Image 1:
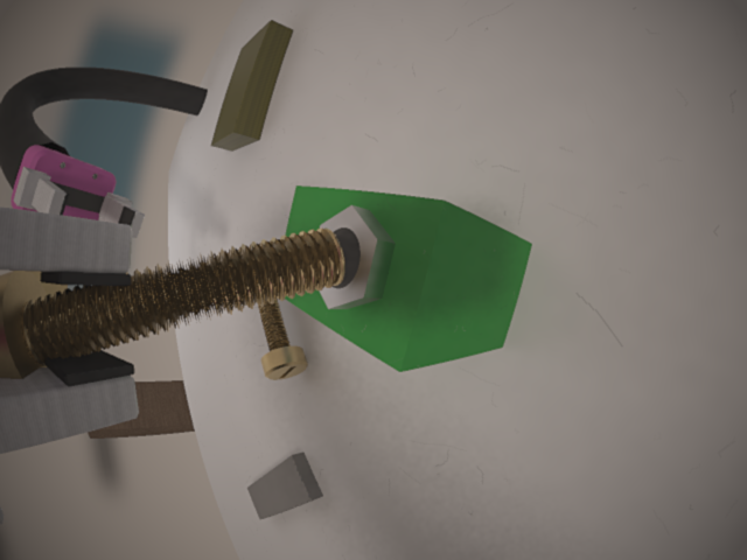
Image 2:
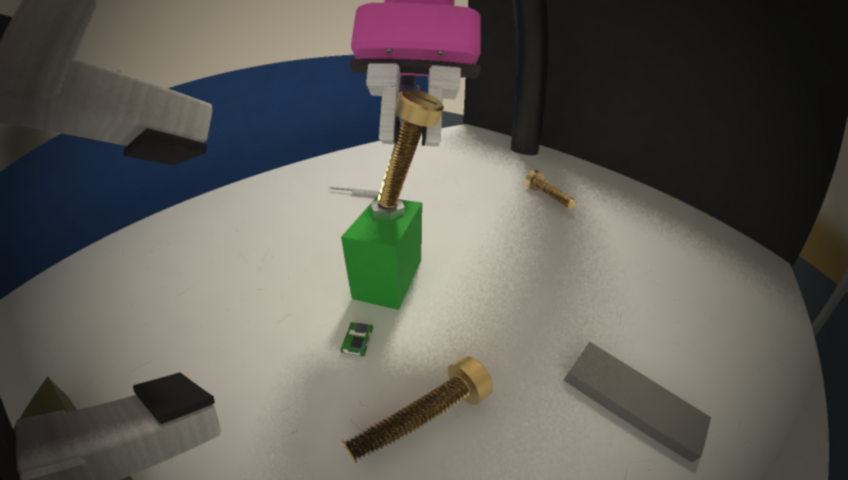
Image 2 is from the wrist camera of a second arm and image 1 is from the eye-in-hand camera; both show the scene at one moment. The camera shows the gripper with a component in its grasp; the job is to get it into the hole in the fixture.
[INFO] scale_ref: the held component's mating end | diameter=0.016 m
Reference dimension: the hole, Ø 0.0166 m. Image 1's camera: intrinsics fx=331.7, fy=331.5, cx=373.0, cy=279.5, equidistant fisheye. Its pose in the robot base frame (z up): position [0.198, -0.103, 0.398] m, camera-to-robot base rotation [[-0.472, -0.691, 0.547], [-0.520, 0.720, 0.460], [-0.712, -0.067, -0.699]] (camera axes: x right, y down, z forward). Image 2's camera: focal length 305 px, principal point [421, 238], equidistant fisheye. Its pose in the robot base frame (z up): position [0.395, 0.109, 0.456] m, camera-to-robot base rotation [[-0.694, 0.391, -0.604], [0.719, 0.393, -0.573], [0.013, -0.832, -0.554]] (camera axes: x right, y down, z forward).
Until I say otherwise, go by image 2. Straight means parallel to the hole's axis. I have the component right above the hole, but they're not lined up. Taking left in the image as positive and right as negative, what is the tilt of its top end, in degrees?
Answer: -16°

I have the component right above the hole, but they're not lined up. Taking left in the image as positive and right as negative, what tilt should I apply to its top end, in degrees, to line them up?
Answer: 16°

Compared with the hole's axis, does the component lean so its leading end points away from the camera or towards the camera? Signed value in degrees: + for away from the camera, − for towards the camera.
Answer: 15

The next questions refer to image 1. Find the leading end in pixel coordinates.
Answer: [331, 256]

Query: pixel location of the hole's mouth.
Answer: [339, 257]

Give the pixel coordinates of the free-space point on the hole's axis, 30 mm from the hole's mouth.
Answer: [233, 243]

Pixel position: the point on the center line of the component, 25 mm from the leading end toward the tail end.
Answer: [239, 278]

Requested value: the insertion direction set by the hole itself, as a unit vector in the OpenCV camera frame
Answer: [0.71, 0.07, 0.70]

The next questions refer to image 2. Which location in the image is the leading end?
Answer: [387, 201]

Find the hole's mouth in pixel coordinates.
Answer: [387, 204]

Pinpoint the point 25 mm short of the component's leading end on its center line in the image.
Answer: [395, 177]

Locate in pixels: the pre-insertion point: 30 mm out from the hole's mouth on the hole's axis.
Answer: [386, 170]

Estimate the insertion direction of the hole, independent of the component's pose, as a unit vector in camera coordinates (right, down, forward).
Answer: [-0.01, 0.83, 0.55]

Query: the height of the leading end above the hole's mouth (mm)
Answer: 2.8

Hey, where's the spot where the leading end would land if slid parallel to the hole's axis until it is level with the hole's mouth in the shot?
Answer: [387, 204]

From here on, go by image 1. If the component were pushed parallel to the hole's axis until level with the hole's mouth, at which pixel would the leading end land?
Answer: [339, 257]
